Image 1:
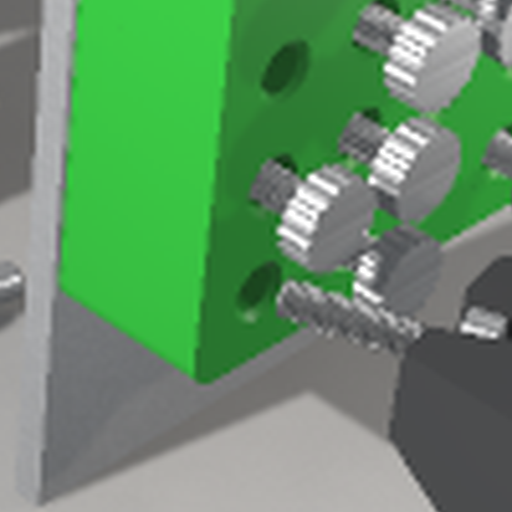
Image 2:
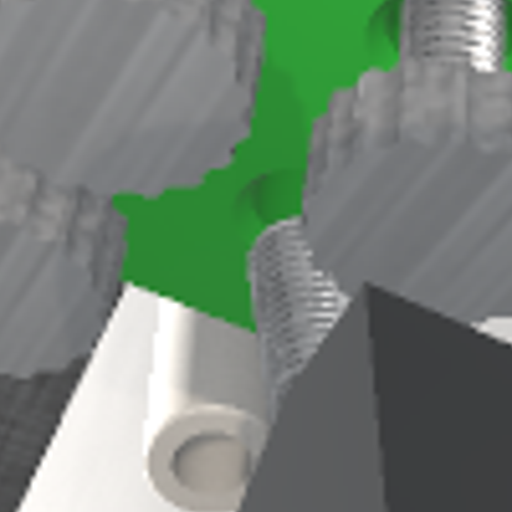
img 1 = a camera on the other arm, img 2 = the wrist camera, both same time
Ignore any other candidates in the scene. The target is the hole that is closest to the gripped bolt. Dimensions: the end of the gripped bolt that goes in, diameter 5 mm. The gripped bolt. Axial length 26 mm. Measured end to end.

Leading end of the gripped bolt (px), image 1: [282, 296]
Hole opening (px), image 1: [258, 292]
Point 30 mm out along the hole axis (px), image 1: [455, 415]
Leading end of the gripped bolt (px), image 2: [296, 257]
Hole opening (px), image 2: [309, 220]
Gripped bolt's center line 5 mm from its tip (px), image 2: [307, 321]
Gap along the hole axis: 3 mm
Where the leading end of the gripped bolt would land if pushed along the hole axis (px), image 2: [303, 208]
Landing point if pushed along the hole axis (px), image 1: [263, 284]
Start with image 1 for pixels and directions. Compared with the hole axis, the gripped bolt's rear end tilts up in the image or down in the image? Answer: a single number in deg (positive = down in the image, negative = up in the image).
-13
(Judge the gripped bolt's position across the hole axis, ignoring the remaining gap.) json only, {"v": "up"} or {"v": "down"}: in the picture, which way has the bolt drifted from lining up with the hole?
{"v": "up"}
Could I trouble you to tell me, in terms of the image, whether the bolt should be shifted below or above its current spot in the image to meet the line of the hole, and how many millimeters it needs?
Below, 1 mm
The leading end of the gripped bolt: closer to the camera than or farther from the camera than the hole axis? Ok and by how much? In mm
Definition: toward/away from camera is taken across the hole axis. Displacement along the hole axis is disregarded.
0 mm
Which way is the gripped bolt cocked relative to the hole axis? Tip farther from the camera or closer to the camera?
Closer
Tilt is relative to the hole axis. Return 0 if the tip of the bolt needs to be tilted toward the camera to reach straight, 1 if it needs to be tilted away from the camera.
1
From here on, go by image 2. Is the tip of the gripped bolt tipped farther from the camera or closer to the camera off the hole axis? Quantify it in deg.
Farther, 21°
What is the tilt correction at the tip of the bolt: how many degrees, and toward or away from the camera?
21° toward the camera
